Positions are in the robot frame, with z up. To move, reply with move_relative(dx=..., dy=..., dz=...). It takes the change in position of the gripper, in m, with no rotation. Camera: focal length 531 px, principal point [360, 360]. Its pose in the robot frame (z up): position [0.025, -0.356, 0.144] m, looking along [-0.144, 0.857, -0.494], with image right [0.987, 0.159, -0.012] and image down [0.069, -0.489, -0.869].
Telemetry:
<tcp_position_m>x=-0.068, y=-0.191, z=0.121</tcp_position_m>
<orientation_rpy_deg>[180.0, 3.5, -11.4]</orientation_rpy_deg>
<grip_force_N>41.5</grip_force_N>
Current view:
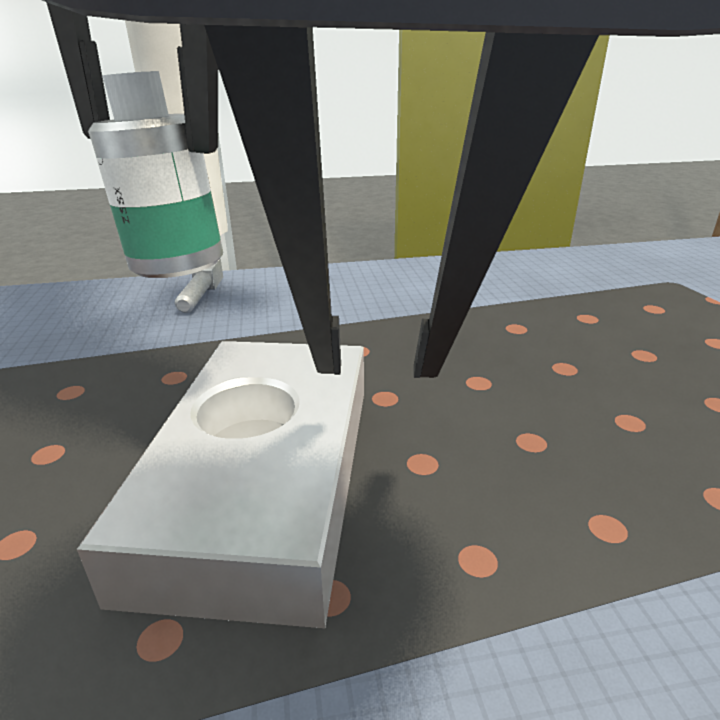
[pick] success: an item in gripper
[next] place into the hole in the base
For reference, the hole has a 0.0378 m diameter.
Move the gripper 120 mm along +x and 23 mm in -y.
move_relative(dx=0.120, dy=-0.023, dz=0.000)

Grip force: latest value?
41.5 N

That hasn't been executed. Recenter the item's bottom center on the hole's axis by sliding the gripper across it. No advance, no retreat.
move_relative(dx=0.018, dy=-0.002, dz=0.000)
